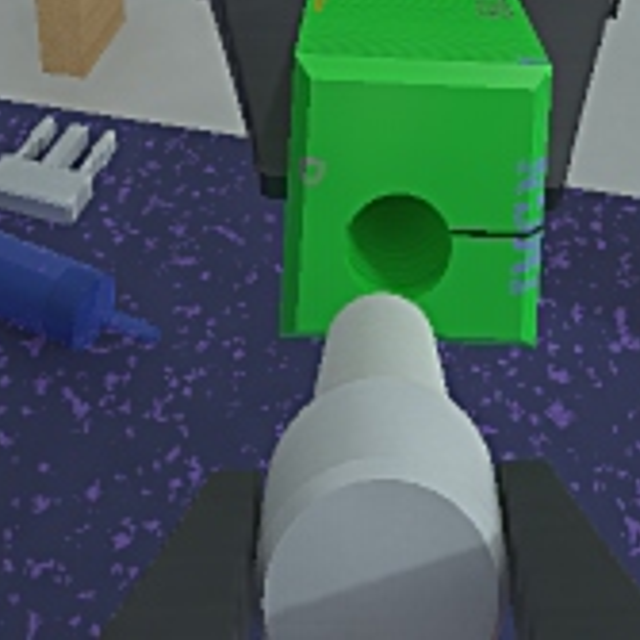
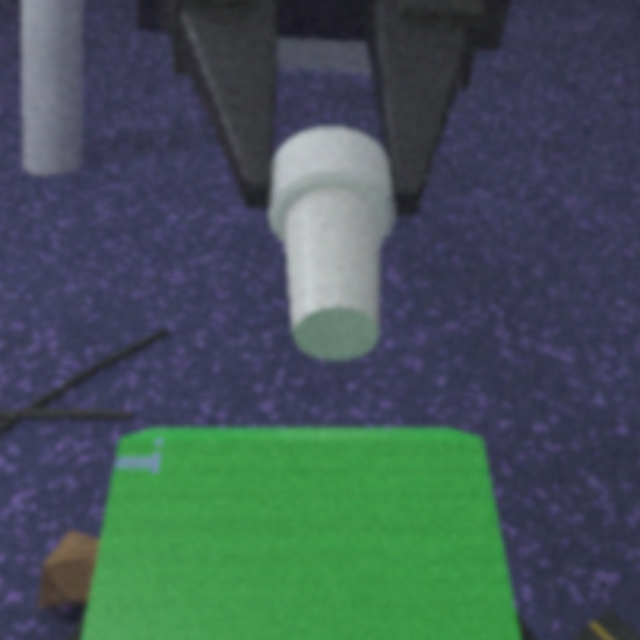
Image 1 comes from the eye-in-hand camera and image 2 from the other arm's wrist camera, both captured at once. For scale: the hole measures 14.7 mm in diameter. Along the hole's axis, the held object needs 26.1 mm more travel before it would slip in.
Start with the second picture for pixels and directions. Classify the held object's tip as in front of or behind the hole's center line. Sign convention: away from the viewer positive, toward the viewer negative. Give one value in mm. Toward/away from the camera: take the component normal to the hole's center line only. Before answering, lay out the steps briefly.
The second picture: tip at (336, 333), hole at (320, 545)
The first picture: tip at (380, 348), hole at (397, 247)
Let g be the gap along the axis, d the offset away from the second picture's camera, and s the offset to the right in the second picture
s ≈ 2.8 mm
In the second picture it looks 24.5 mm out along the axis: 0.9 g - 0.44 d + 0.01 s = 24.5
In the first picture it looks 9.7 mm out along the axis: 0.47 g + 0.88 d - 0.12 s = 9.7
Solving: g = 26.0 mm, d = -2.5 mm
Answer: -2.5

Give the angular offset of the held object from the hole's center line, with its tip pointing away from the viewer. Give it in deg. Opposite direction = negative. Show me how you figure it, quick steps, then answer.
Tip at (336, 333)
30 mm back along its center line: (330, 178)
If it were straight, that would be at (329, 181)
The difference has a component of 3.5 px toward the viewer
At about 4.37 px/mm, that's 3.5 / 4.37 = 0.8 mm
Its tail end leans asin(0.8 / 30) = 2° that way, so its tip points away from the viewer
Answer: +2

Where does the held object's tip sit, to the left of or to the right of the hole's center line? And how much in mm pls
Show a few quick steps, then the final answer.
Tip at (336, 333), hole at (320, 545)
Gap along the axis ≈ 26.1 mm
Pushed straight in, it lands at (344, 533)
Its miss has a component of 24.7 px to the right
Scale that way ≈ 8.77 px/mm
Offset = 24.7 / 8.77 = 2.8 mm
Answer: 2.8 mm right

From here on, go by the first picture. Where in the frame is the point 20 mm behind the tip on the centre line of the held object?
(380, 481)

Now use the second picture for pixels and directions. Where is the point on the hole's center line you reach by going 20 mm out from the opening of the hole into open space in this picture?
(317, 384)

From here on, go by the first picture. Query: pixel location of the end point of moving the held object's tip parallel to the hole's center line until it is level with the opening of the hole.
(378, 228)

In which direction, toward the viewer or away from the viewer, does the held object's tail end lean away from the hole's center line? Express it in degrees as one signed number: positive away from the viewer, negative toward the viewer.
-2

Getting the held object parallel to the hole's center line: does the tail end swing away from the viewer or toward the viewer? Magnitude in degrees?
2 degrees away

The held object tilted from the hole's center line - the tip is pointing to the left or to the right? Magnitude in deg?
0 degrees
